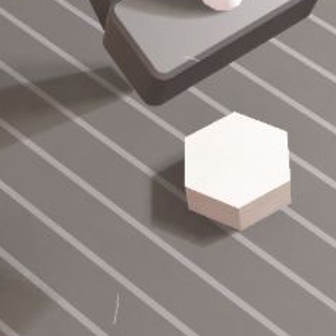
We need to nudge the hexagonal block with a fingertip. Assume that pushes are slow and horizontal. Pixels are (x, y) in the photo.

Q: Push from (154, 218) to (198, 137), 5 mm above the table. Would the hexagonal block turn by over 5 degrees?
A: Yes
